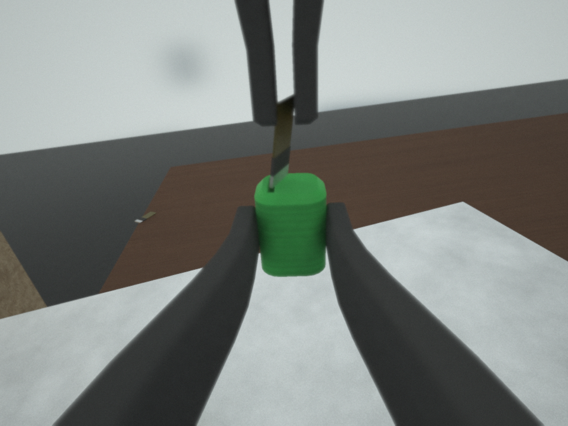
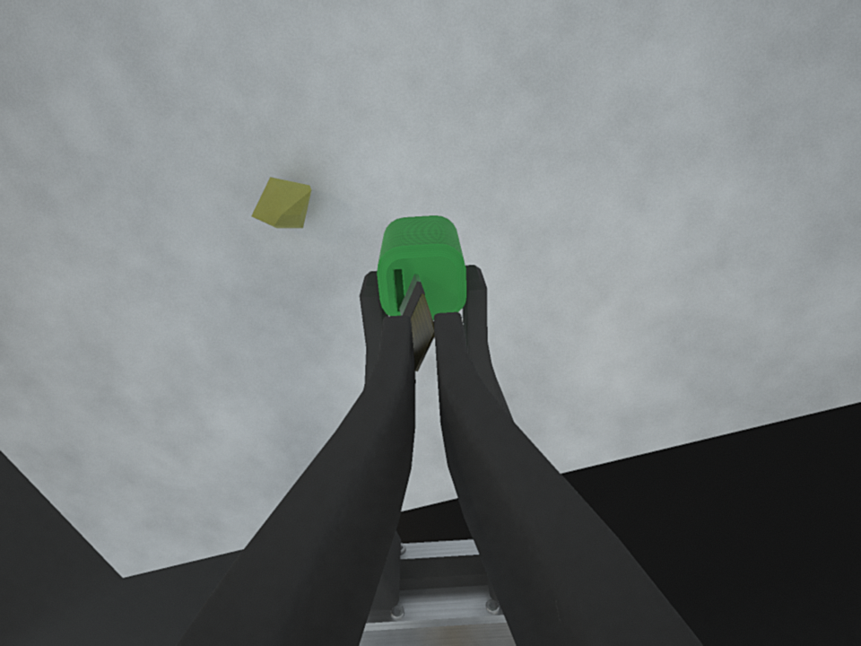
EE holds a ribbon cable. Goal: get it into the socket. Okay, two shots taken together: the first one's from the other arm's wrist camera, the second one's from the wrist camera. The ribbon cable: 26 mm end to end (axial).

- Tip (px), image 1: [278, 180]
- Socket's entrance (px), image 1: [271, 184]
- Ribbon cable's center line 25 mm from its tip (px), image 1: [286, 101]
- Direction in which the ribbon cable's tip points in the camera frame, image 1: [-0.09, 0.81, 0.58]
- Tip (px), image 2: [408, 291]
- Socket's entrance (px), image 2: [399, 291]
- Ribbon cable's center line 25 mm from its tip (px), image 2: [425, 349]
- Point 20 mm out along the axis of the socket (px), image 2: [396, 327]
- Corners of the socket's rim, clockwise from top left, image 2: [393, 269], [401, 269], [405, 311], [397, 312]
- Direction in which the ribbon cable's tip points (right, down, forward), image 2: [-0.17, -0.54, 0.83]
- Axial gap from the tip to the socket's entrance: 1 mm
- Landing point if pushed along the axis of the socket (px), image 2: [408, 290]
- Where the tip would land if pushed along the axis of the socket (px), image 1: [279, 183]
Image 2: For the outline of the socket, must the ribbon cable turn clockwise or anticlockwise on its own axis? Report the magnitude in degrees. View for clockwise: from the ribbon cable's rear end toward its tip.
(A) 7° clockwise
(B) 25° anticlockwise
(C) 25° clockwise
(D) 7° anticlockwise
B
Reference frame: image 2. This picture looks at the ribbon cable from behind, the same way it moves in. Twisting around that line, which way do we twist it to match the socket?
Counterclockwise.
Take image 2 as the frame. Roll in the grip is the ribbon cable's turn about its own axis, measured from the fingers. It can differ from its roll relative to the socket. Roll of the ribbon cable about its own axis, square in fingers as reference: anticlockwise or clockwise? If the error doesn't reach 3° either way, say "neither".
Clockwise
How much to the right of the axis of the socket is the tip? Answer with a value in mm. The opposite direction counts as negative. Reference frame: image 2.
2
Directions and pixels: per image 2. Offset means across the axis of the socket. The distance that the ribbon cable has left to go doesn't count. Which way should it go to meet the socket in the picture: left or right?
Left
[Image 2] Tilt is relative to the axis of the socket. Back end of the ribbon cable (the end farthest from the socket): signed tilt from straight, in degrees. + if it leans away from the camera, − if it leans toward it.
6°
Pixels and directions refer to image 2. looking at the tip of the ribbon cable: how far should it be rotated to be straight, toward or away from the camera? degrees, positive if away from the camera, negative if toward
+6°
